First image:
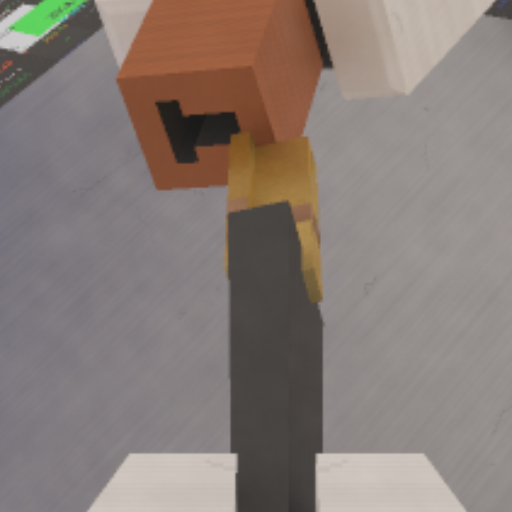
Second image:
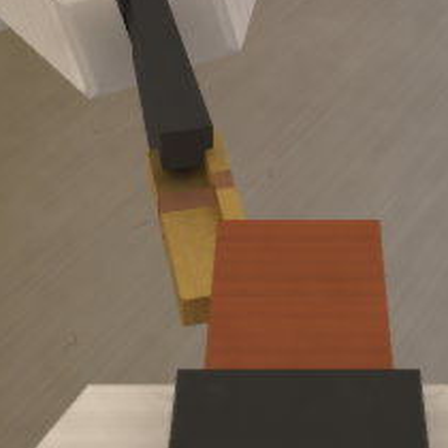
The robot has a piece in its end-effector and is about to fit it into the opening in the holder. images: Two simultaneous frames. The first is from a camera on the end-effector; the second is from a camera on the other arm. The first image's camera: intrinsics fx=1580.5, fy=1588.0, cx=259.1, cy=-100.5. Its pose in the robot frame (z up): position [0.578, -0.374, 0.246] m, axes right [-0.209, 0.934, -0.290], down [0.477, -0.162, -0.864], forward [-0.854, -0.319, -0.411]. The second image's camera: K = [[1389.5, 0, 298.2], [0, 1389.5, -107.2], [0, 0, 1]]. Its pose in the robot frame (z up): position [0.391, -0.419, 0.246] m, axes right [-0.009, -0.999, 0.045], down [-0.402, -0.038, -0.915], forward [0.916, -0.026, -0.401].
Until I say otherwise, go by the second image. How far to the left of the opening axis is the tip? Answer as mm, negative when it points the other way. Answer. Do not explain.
6
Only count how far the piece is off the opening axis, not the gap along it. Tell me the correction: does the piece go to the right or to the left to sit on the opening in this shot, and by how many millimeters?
To the right, 6 millimeters
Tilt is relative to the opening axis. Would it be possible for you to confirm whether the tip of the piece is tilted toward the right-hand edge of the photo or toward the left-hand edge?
It is tilted toward the right-hand edge.
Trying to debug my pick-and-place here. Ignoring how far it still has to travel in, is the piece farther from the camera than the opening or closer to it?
Farther
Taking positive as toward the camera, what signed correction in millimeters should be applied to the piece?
+3 mm
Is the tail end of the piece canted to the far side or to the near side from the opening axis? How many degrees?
5° to the near side
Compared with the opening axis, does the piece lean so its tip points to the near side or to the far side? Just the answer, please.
far side
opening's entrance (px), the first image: (202, 130)
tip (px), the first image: (275, 157)
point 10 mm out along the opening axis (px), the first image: (172, 211)
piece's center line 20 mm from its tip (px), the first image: (276, 306)
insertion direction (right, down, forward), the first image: [0.21, -0.51, 0.84]
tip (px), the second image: (221, 307)
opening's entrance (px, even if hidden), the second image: (298, 286)
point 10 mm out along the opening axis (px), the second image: (298, 209)
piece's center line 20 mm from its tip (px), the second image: (180, 148)
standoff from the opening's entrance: 1 mm
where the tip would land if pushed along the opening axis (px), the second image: (220, 315)
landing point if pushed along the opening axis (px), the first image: (278, 150)
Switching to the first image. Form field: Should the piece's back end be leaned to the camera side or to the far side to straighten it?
The back end should be leaned 12° to the far side.
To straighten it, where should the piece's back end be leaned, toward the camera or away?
It should be leaned away from the camera.
